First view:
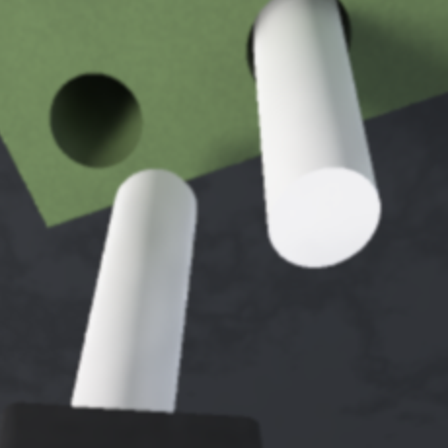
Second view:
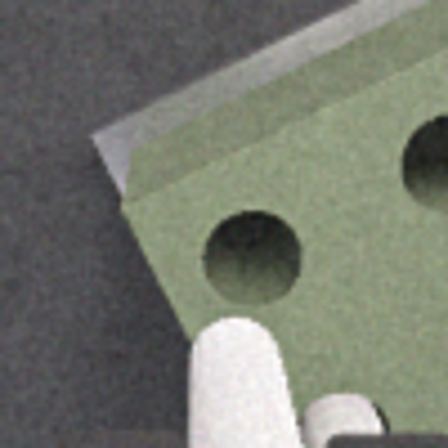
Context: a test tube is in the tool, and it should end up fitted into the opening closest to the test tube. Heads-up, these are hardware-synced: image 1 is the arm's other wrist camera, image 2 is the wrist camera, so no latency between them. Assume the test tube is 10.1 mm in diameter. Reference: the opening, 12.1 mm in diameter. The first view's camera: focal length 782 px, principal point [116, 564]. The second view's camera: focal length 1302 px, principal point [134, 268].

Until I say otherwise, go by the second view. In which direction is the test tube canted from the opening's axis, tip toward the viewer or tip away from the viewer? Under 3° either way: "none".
Away

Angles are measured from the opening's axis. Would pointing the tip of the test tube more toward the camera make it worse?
No

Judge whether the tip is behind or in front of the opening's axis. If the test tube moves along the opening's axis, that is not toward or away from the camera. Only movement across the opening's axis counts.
Behind

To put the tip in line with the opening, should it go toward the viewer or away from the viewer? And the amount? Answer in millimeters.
Toward, 8.0 mm
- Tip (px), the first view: [156, 204]
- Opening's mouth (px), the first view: [96, 122]
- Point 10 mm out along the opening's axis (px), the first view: [90, 166]
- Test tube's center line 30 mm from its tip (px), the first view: [128, 375]
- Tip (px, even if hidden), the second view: [234, 359]
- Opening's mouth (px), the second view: [252, 258]
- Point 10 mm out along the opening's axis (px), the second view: [257, 281]
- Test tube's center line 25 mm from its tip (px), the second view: [243, 431]
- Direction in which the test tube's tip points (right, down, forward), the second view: [0.04, -0.20, 0.98]
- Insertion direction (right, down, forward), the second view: [0.03, -0.27, 0.96]
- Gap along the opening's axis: 12.3 mm
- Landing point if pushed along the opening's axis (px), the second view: [230, 326]
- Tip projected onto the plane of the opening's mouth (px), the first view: [159, 149]

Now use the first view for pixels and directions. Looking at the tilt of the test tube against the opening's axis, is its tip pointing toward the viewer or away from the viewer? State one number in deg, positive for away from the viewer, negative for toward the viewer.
-1
